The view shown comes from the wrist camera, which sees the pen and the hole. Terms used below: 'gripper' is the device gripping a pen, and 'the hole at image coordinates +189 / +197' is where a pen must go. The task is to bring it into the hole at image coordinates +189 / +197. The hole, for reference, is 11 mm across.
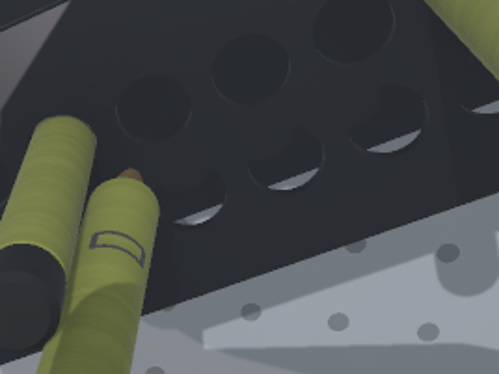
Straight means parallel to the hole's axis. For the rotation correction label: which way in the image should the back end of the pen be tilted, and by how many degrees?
Right, 3°
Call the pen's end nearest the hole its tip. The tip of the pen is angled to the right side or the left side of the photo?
It is angled to the right side.
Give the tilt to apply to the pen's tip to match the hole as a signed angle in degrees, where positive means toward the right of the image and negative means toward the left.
-3°
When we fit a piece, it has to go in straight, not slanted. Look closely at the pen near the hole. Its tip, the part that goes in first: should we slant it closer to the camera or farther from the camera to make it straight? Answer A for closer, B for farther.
B
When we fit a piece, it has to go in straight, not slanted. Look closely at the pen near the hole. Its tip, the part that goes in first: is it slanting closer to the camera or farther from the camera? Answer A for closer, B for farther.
A
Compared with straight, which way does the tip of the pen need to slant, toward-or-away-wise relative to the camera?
Away from the camera
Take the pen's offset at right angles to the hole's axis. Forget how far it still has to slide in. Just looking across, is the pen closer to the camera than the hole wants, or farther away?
closer
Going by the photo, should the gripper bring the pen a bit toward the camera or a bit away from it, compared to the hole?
A bit away from the camera, 5.2 mm.
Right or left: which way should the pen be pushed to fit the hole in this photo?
It should be pushed to the right.
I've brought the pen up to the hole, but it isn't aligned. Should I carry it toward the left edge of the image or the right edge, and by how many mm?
The right edge, 8.6 mm
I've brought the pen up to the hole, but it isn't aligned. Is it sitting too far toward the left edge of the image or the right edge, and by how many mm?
The left edge, 8.6 mm
